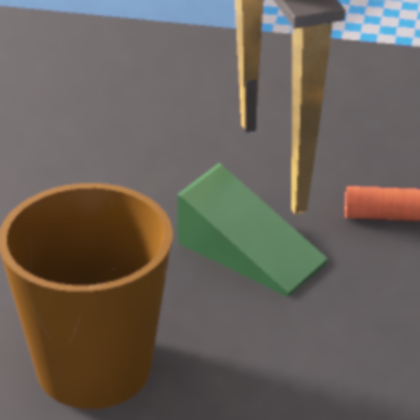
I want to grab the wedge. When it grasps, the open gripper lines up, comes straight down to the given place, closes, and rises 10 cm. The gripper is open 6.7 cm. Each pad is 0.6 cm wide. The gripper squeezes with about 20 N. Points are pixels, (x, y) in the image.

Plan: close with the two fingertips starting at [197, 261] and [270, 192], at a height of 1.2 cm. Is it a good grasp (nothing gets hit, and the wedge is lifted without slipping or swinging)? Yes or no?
Yes
